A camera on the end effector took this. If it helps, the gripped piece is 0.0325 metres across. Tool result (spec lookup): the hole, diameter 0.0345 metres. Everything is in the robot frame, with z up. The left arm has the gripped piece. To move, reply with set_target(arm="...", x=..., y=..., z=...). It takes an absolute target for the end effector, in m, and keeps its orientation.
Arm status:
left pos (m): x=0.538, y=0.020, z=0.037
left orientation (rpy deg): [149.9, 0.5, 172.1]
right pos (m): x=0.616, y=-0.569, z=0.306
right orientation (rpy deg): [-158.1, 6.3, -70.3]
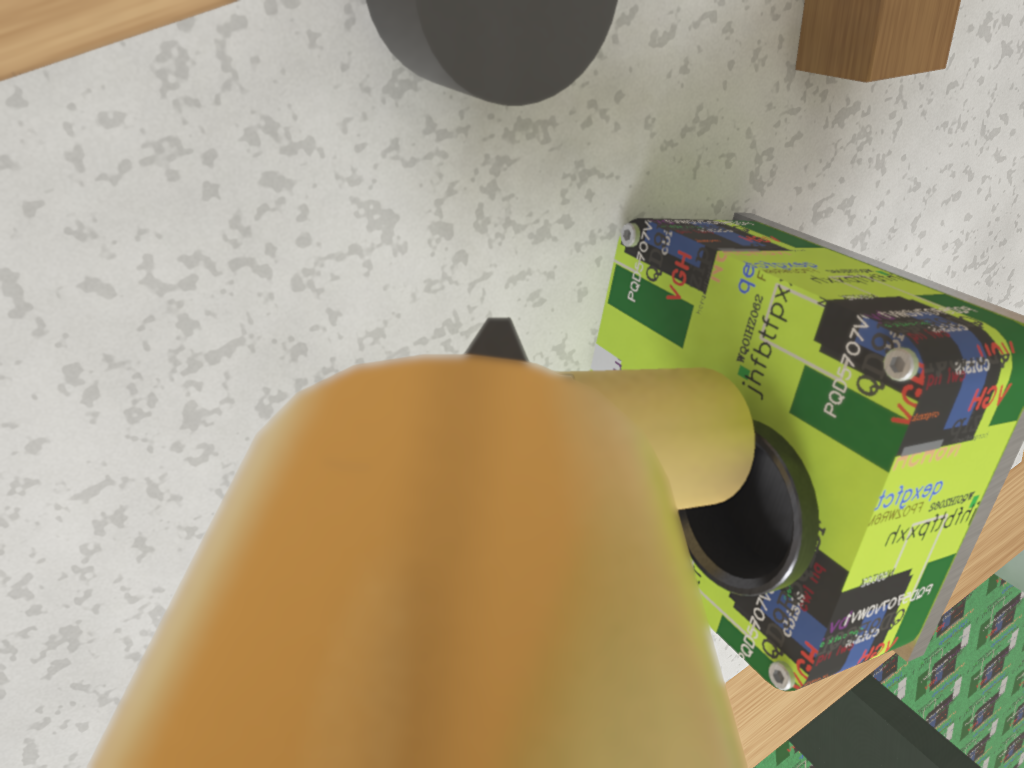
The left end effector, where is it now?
x=0.538, y=0.020, z=0.037
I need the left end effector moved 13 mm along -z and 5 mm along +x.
set_target(arm="left", x=0.543, y=0.020, z=0.024)
